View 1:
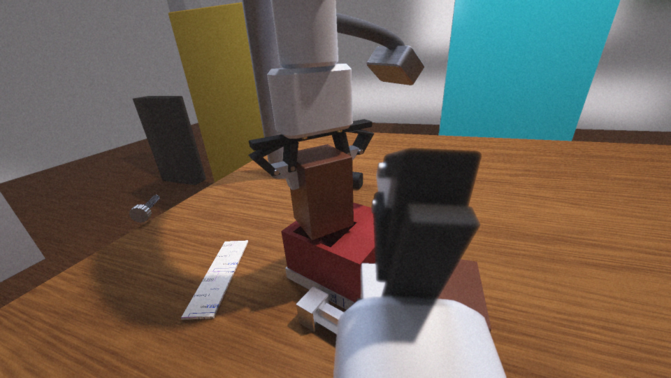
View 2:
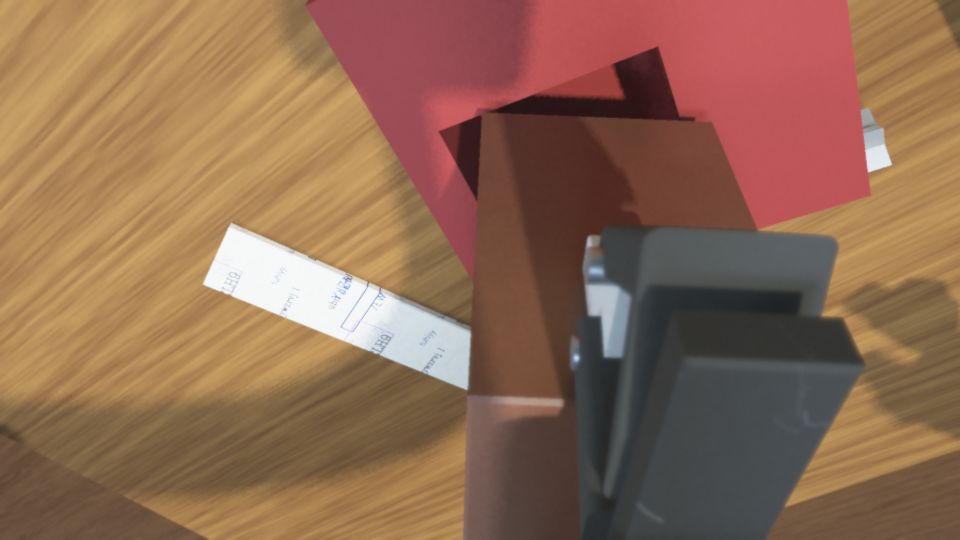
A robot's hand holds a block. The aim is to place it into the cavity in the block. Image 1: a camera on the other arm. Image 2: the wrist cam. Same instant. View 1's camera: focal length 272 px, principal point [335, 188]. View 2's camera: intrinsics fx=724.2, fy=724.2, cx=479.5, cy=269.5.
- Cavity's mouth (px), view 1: [325, 227]
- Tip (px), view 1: [323, 221]
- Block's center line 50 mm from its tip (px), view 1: [319, 179]
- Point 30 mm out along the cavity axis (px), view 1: [323, 203]
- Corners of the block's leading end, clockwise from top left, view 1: [294, 218], [331, 206], [352, 225], [312, 240]
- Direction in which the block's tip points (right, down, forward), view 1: [0.05, 0.89, 0.45]
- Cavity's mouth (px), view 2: [581, 180]
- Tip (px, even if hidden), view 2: [582, 208]
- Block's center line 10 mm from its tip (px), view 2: [586, 235]
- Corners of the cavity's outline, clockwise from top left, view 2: [438, 131], [658, 46], [712, 225], [522, 284]
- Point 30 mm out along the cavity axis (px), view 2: [592, 263]
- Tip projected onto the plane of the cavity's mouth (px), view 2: [580, 188]
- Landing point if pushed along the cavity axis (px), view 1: [323, 227]
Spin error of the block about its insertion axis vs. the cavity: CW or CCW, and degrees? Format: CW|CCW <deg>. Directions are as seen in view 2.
CW 26
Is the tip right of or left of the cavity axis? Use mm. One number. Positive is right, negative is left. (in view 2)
-0.5
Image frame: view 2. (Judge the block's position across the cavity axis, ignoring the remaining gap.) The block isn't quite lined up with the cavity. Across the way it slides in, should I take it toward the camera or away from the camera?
toward
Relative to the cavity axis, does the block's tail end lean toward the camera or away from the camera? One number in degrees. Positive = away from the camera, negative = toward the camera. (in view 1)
0
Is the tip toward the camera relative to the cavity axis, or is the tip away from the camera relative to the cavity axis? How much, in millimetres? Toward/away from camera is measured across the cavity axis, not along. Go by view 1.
Toward, 1.0 mm
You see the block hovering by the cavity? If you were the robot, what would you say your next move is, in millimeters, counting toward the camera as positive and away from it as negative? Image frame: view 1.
-1.0 mm
